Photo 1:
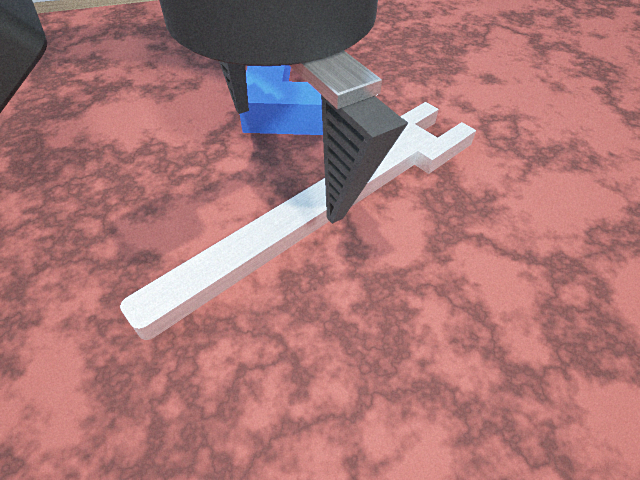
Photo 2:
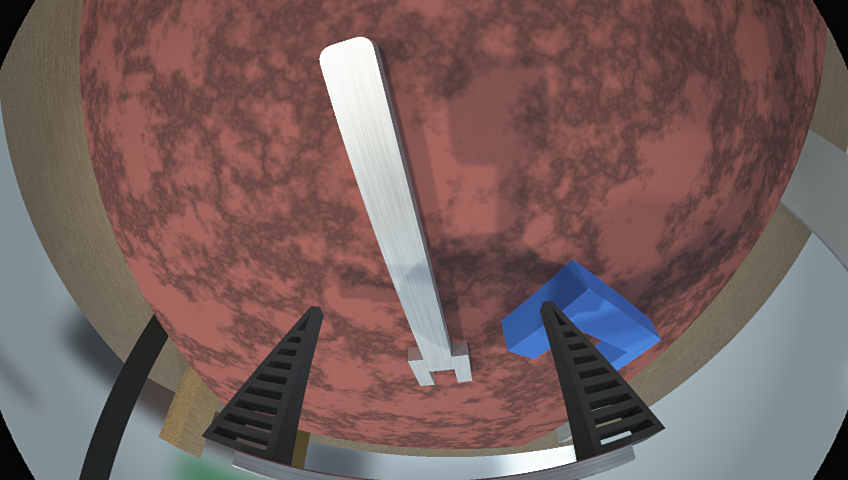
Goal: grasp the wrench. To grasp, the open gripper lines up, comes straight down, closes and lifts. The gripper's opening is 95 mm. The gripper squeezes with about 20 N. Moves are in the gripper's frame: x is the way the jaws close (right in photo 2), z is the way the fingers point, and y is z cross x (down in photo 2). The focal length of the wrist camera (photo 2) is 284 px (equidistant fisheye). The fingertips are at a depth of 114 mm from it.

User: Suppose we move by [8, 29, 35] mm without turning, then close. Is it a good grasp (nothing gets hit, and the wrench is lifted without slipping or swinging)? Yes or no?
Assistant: Yes
